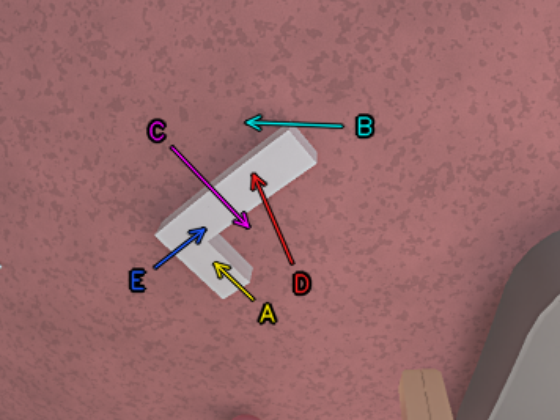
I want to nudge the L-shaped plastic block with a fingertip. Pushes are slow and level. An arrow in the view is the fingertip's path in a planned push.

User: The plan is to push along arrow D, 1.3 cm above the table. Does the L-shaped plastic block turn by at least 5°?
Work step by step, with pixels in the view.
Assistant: The push goes from (292, 263) to (253, 175).
In the view, it goes mostly up.
The center of mass is at (227, 214). Projected to the push's height, it's at (226, 218).
The push's line passes right of the center of mass.
Pushing up, right of the center of mass, turns it counterclockwise.
Answer: Yes.
